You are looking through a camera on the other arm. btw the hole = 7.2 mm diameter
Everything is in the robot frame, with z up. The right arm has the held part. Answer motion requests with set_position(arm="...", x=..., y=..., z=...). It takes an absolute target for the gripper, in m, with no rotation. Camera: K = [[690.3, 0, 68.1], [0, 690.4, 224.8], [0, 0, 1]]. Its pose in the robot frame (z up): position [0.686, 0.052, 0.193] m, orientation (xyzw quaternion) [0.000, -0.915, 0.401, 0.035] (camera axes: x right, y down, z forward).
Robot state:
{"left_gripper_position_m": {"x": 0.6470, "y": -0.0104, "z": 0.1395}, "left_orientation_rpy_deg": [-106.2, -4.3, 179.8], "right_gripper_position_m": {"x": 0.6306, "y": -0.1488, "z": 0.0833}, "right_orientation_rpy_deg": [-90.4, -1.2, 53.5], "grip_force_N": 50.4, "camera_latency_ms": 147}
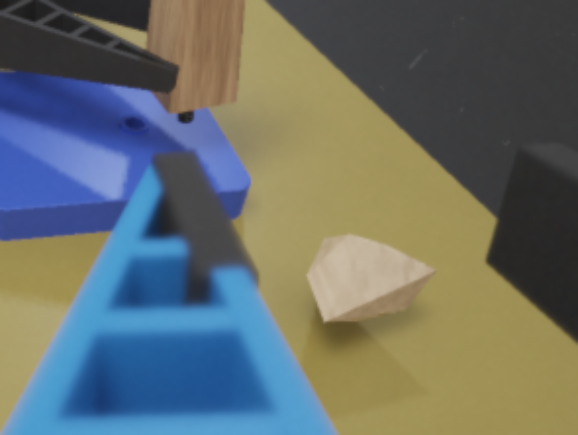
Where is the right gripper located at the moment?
{"x": 0.6306, "y": -0.1488, "z": 0.0833}
